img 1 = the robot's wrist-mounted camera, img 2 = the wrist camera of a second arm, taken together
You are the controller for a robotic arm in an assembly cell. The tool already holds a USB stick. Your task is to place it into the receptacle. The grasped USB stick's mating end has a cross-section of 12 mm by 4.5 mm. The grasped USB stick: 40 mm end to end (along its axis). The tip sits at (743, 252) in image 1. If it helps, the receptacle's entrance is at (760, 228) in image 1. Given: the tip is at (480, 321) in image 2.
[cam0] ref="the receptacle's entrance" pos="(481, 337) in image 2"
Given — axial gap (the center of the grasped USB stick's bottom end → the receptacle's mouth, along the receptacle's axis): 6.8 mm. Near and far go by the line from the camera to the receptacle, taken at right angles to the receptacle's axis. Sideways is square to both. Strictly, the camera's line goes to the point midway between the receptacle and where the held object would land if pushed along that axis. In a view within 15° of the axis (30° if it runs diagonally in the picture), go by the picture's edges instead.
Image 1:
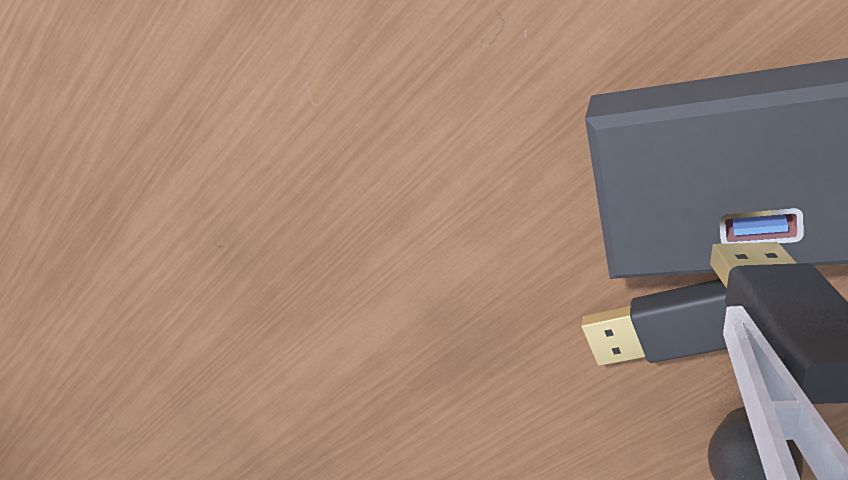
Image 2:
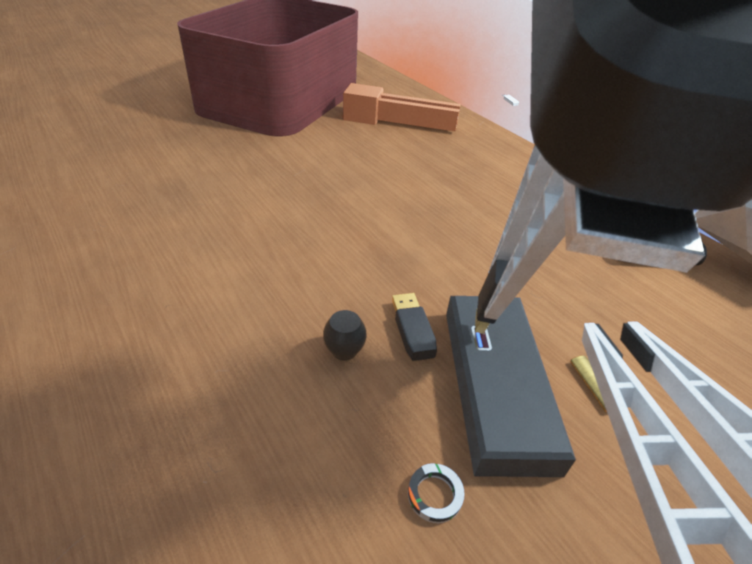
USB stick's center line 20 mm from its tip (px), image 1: (787, 308)
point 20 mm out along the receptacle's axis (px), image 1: (772, 281)
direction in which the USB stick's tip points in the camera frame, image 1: [0.02, -0.44, 0.90]
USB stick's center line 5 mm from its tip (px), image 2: (482, 316)
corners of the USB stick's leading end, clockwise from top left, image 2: (476, 309), (485, 311), (484, 334), (474, 332)
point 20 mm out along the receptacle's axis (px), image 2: (490, 307)
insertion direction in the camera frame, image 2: [-0.06, 0.74, 0.67]
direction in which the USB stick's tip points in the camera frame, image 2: [-0.06, 0.54, 0.84]
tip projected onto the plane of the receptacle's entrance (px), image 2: (477, 331)
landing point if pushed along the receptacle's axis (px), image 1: (740, 236)
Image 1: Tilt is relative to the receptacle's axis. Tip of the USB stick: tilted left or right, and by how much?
Left by 15°
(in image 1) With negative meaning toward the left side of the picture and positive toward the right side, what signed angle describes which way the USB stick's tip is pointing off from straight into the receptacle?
-15°
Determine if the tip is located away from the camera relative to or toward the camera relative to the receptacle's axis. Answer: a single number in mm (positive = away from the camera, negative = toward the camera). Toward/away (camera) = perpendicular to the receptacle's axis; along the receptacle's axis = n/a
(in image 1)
1.0
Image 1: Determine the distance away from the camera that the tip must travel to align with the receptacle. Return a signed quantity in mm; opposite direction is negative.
-1.0
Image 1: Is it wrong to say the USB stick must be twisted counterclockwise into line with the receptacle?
No
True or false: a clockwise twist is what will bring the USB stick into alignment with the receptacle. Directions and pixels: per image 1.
False
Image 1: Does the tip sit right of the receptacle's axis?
no
